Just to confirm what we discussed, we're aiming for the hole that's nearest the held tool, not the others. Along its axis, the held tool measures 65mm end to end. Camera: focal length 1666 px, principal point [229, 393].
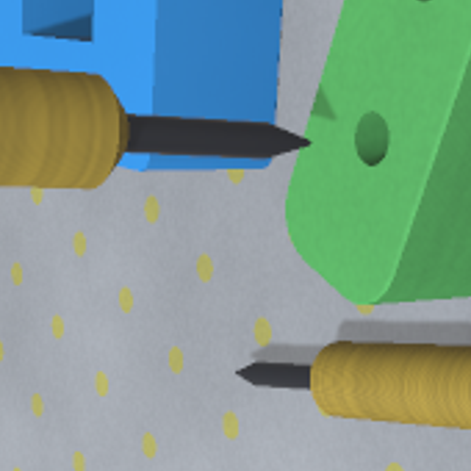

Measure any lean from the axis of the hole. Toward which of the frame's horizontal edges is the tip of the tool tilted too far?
Toward the bottom edge

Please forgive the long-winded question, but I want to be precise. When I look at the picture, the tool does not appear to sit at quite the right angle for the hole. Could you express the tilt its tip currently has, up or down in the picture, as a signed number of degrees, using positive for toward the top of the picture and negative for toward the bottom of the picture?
-2.8°

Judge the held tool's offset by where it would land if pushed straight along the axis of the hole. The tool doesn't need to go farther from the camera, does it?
No, it doesn't.
